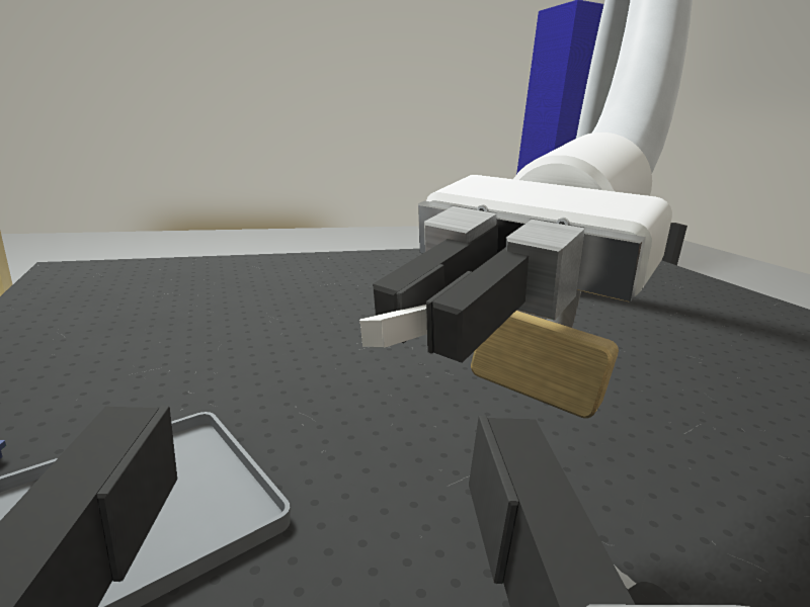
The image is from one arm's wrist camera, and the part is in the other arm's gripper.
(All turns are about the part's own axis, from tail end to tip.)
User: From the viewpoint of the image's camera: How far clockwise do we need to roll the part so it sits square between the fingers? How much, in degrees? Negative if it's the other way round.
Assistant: 16
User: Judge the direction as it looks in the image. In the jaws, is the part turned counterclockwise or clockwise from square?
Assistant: Counterclockwise
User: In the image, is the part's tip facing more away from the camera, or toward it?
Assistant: Toward
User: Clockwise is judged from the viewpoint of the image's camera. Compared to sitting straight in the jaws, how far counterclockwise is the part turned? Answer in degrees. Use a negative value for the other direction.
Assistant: 16
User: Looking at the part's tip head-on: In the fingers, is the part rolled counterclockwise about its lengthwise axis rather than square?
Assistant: Yes
